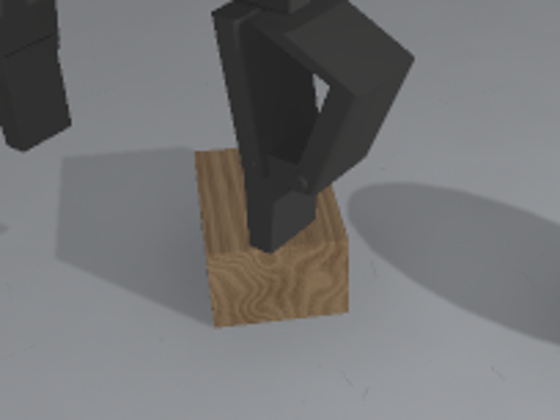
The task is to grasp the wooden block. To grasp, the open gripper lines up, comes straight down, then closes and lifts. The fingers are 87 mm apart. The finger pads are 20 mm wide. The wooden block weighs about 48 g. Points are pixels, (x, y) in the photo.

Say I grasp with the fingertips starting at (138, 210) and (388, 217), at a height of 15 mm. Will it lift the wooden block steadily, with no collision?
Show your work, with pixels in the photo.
Way in: clear.
The fingers overlap it by 14 mm from their tips.
Width at the pads: 49 mm
Once gripped, the pads press on it about 10° from head-on.
Weight: about 48 g
Center of mass: (268, 229), 9 mm horizontally from the middle of where it's gripped
The pads can hold that.
Answer: Yes.
